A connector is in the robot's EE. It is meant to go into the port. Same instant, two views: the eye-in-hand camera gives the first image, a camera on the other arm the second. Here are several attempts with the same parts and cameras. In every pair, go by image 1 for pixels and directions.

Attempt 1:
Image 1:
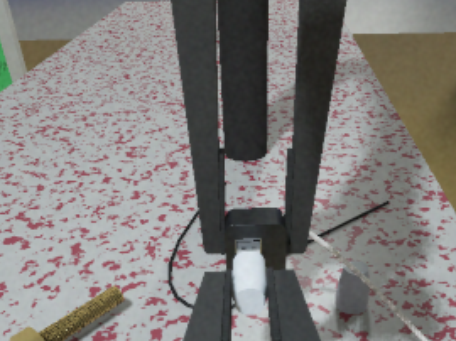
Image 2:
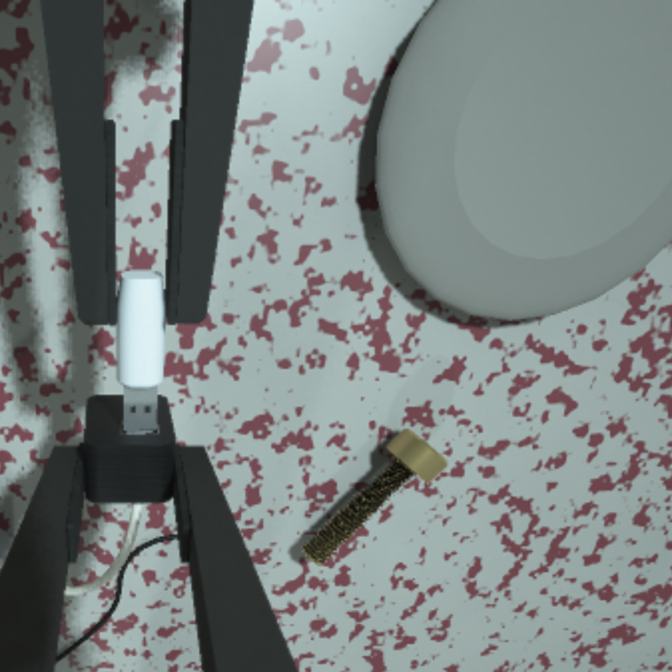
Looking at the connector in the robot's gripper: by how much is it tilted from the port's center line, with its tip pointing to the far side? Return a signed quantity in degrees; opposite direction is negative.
0
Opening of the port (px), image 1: (248, 250)
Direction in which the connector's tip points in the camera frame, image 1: [0.00, -0.52, 0.86]
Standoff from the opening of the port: 0.5 mm

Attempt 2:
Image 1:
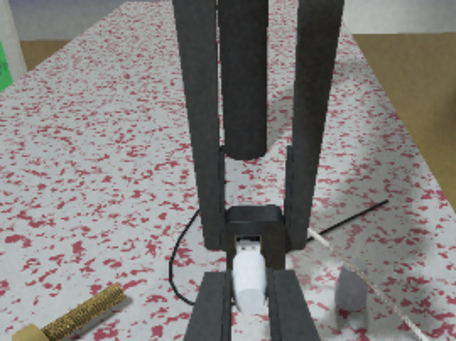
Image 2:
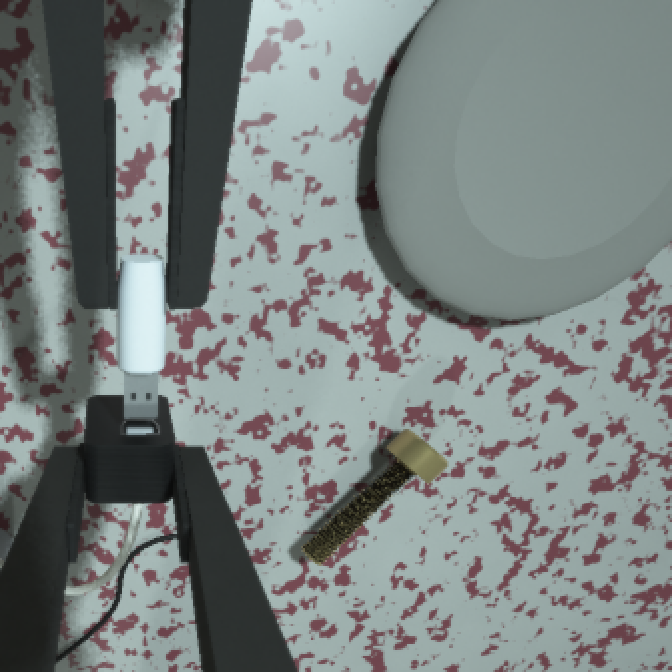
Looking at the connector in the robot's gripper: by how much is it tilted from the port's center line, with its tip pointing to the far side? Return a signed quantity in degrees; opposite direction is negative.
0
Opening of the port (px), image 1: (248, 246)
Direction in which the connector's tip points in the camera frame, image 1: [0.00, -0.52, 0.86]
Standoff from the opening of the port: 3.9 mm
